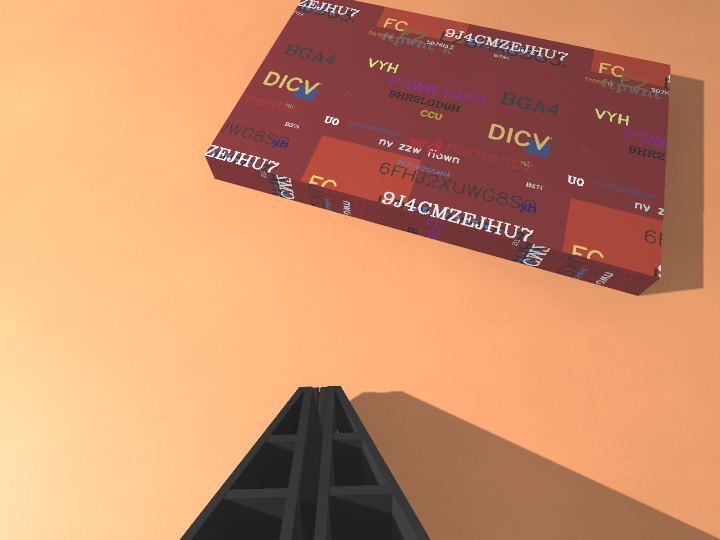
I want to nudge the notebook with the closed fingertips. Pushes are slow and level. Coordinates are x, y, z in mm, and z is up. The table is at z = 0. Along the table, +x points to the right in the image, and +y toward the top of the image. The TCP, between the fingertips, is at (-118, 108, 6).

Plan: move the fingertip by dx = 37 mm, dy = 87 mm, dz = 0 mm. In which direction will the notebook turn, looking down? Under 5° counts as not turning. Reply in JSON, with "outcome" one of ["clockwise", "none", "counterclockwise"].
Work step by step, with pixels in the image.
The push goes from (321, 406) to (437, 148).
In the image, it goes mostly up.
The center of mass is at (447, 120).
The push's line passes through the center of mass.
Pushing up, through the center of mass, slides it with almost no turn.
Answer: {"outcome": "none"}

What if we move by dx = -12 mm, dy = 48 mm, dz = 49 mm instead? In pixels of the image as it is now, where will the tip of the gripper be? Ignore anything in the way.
(256, 133)

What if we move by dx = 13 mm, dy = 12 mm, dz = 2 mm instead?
(369, 358)
